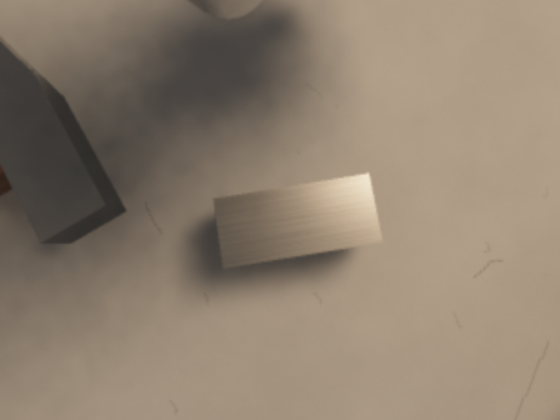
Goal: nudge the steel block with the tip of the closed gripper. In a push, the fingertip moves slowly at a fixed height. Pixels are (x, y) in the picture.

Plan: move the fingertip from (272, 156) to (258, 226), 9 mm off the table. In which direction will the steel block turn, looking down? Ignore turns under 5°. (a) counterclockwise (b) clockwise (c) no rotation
a
